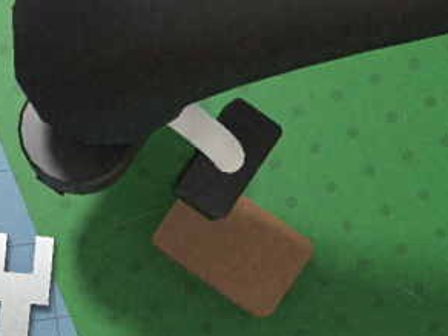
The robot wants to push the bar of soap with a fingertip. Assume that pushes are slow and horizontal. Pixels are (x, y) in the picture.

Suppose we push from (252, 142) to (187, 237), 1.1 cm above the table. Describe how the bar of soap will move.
It slides, and turns counterclockwise by about 45° (seen from above).

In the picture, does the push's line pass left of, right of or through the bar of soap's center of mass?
Left of it

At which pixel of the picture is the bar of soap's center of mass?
(231, 245)
